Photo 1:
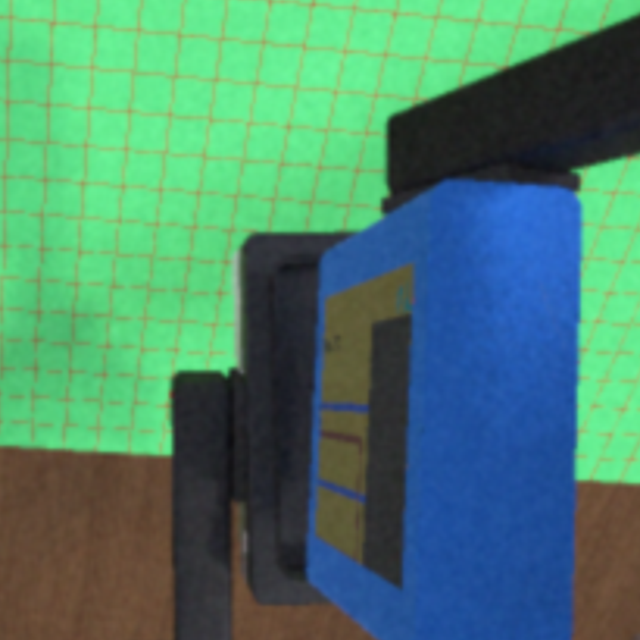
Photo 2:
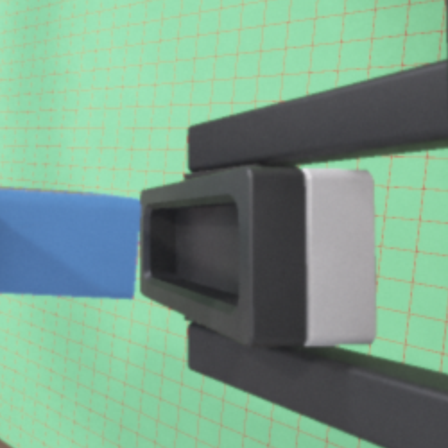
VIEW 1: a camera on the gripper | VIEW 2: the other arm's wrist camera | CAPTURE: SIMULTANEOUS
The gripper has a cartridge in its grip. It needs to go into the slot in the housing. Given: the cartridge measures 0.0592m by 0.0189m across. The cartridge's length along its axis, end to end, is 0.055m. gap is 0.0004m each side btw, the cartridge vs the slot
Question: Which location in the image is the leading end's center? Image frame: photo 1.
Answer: x=366, y=418
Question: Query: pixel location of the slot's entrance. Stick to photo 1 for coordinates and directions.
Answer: x=330, y=415
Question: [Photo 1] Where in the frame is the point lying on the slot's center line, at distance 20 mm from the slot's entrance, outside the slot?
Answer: x=353, y=419
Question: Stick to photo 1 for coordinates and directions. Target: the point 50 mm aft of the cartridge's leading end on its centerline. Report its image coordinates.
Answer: x=482, y=428
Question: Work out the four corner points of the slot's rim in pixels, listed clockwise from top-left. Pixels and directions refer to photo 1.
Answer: x=275, y=262, x=375, y=260, x=385, y=571, x=283, y=574
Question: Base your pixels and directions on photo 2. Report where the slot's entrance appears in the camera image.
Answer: x=179, y=247
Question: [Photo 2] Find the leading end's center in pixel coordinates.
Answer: x=106, y=234
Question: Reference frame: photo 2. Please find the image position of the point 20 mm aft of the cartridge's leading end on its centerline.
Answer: x=21, y=229
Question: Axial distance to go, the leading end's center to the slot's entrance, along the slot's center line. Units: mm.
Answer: 17.6 mm
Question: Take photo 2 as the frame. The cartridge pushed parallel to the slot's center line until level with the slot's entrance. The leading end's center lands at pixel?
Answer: x=179, y=235
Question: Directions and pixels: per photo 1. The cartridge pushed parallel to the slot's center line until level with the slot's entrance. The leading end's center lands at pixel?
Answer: x=344, y=414
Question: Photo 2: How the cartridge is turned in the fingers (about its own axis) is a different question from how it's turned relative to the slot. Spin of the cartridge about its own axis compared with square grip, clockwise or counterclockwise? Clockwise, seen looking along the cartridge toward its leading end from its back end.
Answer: clockwise
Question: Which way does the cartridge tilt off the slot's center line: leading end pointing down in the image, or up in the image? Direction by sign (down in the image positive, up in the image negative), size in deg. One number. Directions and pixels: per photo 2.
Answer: 3
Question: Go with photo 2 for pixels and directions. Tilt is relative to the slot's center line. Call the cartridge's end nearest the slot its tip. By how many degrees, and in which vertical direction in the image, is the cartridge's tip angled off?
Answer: 3° down
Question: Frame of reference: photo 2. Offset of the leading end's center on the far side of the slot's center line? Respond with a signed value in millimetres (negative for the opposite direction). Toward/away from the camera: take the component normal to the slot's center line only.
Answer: 0.1
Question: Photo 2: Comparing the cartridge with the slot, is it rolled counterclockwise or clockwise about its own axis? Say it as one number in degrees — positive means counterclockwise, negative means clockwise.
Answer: -5
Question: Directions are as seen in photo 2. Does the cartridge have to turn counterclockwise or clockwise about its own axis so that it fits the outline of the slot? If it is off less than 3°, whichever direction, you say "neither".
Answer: counterclockwise
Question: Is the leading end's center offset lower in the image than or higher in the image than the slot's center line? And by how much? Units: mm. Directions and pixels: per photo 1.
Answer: higher, 0.2 mm
